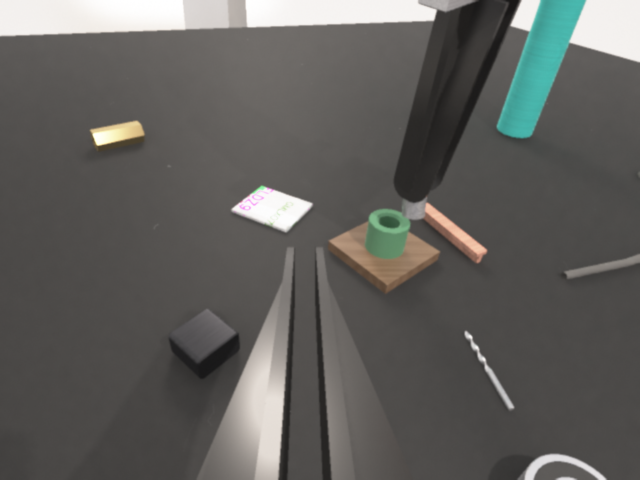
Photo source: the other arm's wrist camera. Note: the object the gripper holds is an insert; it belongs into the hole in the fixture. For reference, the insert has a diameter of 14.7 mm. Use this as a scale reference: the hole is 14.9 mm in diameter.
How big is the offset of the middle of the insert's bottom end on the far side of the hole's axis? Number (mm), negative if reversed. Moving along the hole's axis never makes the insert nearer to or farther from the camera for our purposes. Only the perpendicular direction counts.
-5.8

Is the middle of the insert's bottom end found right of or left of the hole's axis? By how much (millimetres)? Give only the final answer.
Right, 14.1 mm

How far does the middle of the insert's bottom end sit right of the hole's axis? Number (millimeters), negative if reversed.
14.1

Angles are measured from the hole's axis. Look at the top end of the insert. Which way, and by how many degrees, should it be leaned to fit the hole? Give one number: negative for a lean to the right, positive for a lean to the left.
-7°

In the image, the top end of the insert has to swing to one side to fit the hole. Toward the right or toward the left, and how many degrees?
Toward the right, 7°

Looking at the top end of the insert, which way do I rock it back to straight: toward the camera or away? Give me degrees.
Toward the camera, 9°

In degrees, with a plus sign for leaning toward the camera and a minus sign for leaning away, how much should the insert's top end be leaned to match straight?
+9°
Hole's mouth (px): (389, 220)
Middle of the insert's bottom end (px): (413, 214)
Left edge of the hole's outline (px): (378, 218)
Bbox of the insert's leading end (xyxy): [401, 210, 424, 219]
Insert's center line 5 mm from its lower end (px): (413, 207)
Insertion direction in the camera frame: [-0.07, 0.78, 0.62]
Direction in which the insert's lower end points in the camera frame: [0.01, 0.89, 0.46]
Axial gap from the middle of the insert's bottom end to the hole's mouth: 12.0 mm
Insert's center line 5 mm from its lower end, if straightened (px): (414, 208)
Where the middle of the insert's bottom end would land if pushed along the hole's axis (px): (409, 229)
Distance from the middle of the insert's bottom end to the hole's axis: 15.3 mm
